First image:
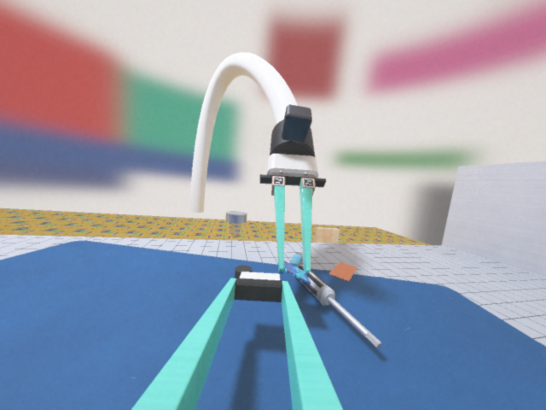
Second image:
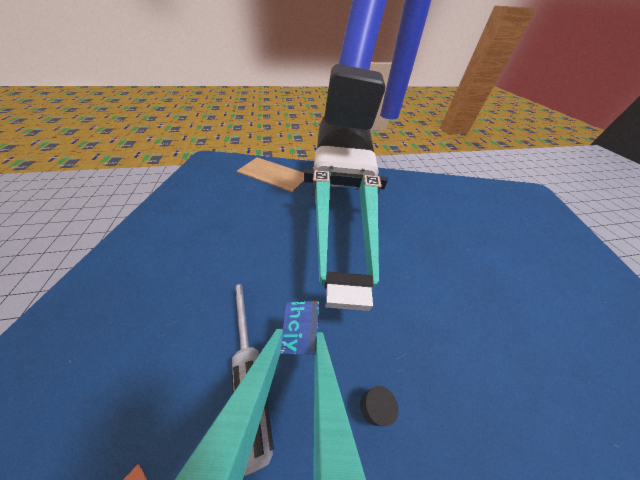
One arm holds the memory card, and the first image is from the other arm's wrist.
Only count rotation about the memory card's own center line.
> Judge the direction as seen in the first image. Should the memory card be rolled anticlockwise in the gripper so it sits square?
Yes
